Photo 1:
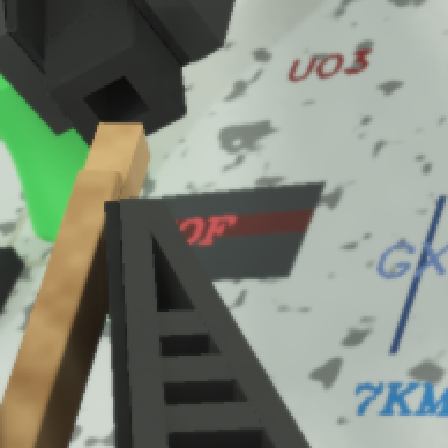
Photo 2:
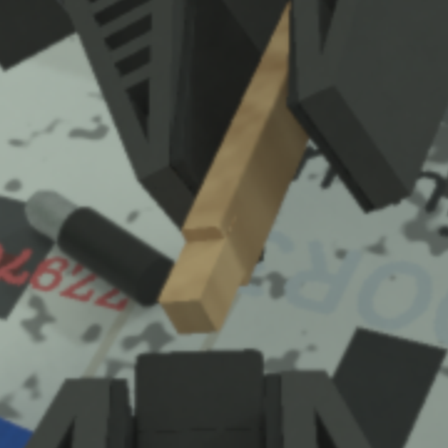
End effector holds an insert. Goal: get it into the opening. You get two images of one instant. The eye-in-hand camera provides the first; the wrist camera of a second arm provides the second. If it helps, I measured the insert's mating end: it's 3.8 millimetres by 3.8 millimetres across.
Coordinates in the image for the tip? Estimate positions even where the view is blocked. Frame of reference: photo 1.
(125, 138)

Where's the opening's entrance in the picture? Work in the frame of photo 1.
(116, 104)

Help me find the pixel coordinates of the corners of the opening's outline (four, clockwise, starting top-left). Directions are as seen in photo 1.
(82, 98), (124, 75), (150, 109), (109, 131)

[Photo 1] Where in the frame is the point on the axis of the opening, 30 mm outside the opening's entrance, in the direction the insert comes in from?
(130, 340)

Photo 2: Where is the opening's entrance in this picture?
(202, 387)

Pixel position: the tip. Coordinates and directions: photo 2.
(188, 317)

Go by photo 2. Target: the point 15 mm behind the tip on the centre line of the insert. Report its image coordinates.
(244, 191)

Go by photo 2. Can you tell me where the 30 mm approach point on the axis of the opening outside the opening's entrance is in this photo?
(201, 123)

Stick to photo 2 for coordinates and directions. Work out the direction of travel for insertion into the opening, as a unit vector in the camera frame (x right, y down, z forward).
[0.05, 0.81, -0.59]

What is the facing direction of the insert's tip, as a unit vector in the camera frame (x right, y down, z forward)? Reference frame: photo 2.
[-0.27, 0.77, -0.58]

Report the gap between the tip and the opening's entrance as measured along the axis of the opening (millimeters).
6.7

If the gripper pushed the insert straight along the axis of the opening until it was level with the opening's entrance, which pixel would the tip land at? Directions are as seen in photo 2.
(188, 382)

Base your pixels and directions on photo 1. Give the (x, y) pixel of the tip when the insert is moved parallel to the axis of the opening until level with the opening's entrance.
(122, 93)

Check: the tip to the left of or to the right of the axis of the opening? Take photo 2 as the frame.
Left

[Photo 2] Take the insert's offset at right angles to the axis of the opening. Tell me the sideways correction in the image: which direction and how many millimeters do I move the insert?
Right, 1.1 mm

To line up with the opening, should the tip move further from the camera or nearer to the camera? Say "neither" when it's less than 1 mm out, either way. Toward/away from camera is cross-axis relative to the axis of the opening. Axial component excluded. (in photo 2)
neither

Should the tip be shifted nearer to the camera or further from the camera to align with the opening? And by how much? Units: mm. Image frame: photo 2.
0.6 mm further

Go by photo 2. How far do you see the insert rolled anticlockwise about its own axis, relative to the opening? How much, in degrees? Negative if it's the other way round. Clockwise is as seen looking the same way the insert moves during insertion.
-22

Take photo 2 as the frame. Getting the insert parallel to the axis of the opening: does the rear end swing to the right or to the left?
Left

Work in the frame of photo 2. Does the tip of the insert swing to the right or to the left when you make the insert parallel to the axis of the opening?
Right

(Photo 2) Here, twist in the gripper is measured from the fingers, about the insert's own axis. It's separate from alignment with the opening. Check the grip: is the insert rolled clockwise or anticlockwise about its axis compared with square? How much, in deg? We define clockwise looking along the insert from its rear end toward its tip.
10° anticlockwise

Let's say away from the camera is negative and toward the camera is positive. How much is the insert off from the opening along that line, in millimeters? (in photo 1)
+1.1 mm

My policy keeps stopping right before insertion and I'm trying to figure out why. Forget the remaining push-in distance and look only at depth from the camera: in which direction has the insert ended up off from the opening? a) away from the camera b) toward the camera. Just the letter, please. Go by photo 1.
b

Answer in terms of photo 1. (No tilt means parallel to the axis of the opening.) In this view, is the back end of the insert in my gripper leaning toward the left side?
Yes

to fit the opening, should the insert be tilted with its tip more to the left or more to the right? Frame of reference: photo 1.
left
